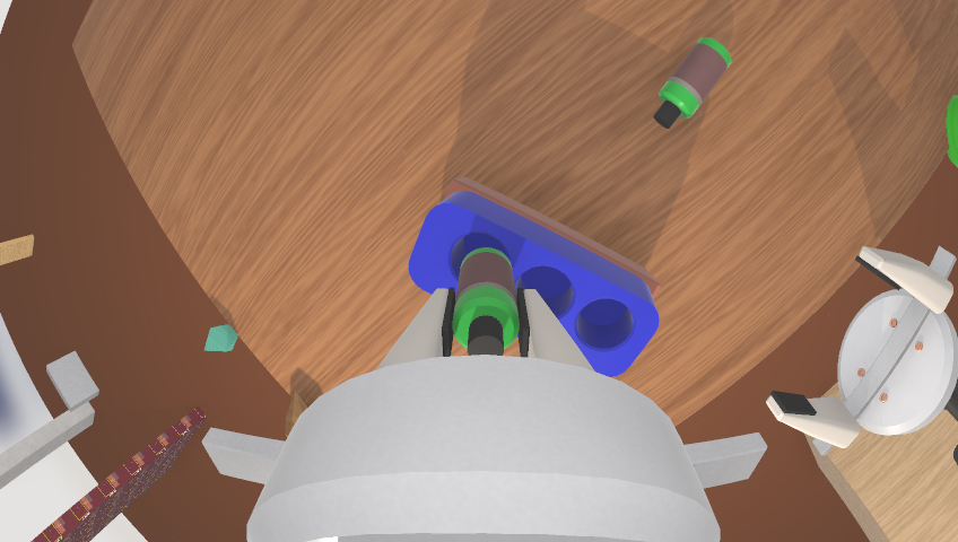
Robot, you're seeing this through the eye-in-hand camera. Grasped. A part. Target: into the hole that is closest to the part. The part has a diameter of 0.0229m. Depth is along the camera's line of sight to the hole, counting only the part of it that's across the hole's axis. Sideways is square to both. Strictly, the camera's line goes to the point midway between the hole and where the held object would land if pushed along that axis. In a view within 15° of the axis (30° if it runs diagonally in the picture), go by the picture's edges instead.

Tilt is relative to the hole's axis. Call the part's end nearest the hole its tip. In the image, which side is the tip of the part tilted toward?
Left
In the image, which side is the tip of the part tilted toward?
Left
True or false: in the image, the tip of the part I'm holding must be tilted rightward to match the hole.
True
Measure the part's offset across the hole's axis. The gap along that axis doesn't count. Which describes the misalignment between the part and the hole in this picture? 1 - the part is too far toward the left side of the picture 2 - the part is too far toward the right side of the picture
2
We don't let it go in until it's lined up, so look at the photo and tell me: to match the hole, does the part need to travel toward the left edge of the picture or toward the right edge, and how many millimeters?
Toward the left edge, 5 mm
